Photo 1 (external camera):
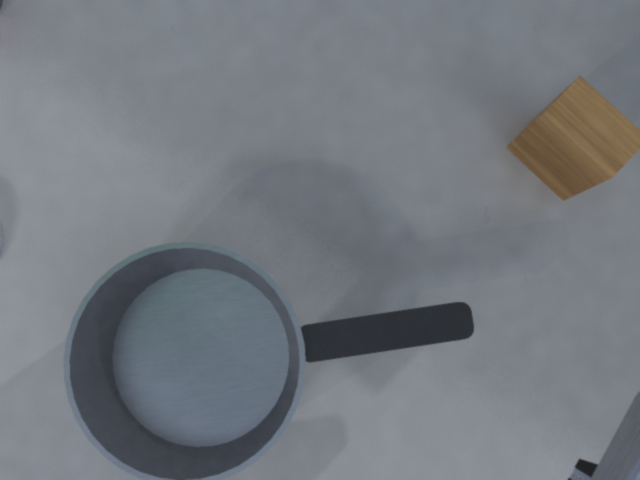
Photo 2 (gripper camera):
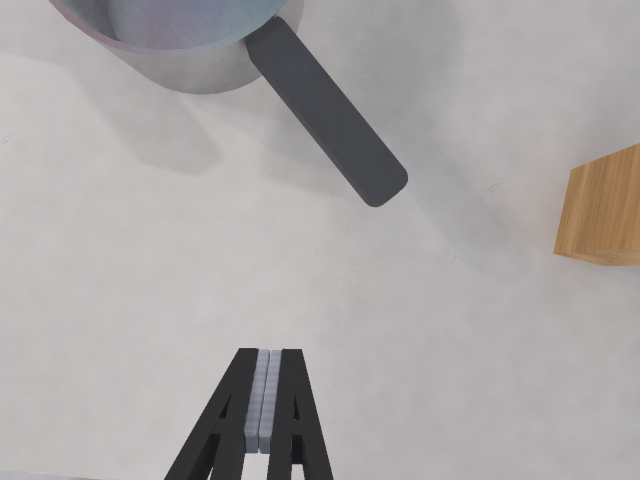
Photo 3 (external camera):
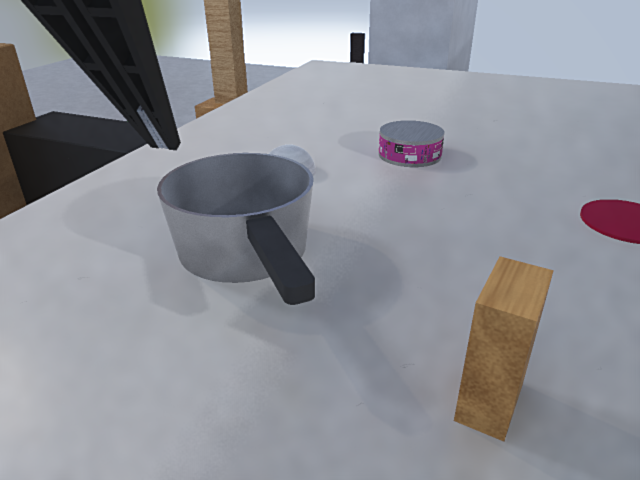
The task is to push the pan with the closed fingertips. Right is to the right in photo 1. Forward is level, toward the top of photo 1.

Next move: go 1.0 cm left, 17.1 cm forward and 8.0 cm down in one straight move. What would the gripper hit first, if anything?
Nothing
